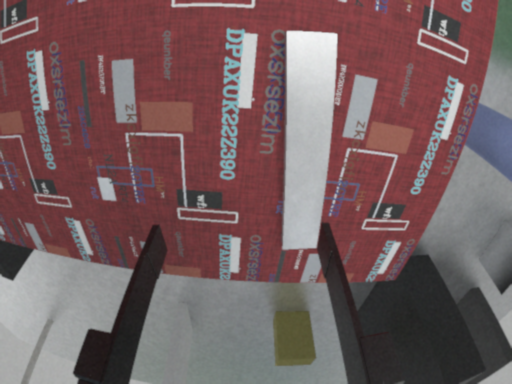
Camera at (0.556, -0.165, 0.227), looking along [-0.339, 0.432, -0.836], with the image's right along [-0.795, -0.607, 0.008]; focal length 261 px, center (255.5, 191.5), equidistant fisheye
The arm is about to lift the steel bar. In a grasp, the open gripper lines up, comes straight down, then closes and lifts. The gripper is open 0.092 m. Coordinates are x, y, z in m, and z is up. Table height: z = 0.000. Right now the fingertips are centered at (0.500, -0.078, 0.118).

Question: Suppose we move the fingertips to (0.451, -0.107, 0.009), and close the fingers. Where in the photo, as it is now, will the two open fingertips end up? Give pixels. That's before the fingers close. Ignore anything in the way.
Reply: (256, 162) and (350, 161)

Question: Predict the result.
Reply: It's held firmly, and lifts cleanly.
